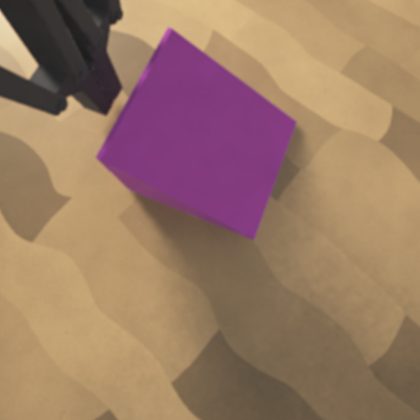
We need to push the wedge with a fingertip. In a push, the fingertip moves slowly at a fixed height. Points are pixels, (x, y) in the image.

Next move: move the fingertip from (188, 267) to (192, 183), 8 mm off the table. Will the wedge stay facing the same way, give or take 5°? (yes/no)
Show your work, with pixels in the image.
In the image, it goes mostly up.
The center of mass is at (194, 137). Projected to the push's height, it's at (196, 143).
The push's line passes through the center of mass.
Pushing up, through the center of mass, slides it with almost no turn.
Answer: yes
